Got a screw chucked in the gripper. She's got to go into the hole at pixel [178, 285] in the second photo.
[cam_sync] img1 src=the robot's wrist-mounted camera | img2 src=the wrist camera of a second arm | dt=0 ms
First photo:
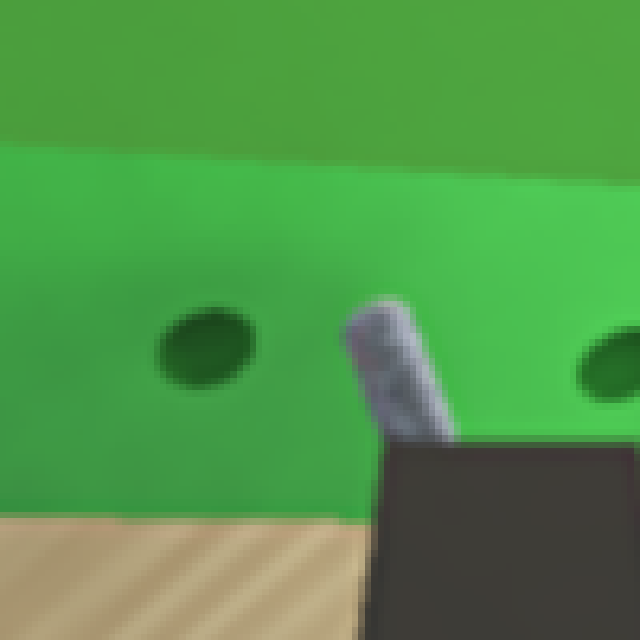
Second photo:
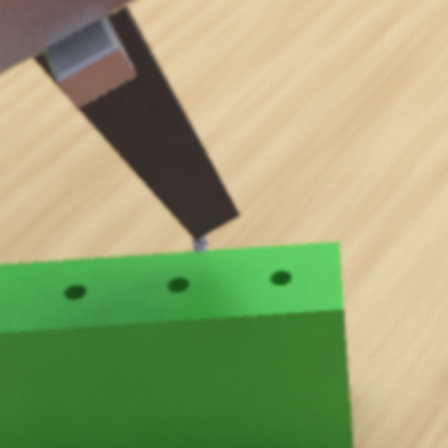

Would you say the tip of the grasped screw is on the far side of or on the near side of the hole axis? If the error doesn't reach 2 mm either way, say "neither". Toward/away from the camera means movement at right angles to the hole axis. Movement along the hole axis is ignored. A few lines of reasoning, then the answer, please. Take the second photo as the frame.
The second photo: tip at [200, 247], hole at [178, 285]
The first photo: tip at [375, 324], hole at [206, 349]
Let g be the gap along the axis, d the offset away from the second photo's camera, and s the offset to the right in the second photo
s ≈ 5.4 mm
In the second photo it looks 6.5 mm out along the axis: 0.74 g + 0.67 d - 0.01 s = 6.5
In the first photo it looks 1.5 mm out along the axis: 0.68 g - 0.68 d + 0.28 s = 1.5
Solving: g = 4.6 mm, d = 4.7 mm
=> Far side
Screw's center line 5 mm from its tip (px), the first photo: [410, 417]
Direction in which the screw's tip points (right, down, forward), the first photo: [-0.30, -0.80, 0.52]
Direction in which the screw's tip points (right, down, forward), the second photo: [-0.02, 0.63, 0.78]
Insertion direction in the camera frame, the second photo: [0.03, 0.73, 0.68]
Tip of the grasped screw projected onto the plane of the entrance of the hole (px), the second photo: [203, 264]
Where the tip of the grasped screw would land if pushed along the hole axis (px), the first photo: [343, 253]
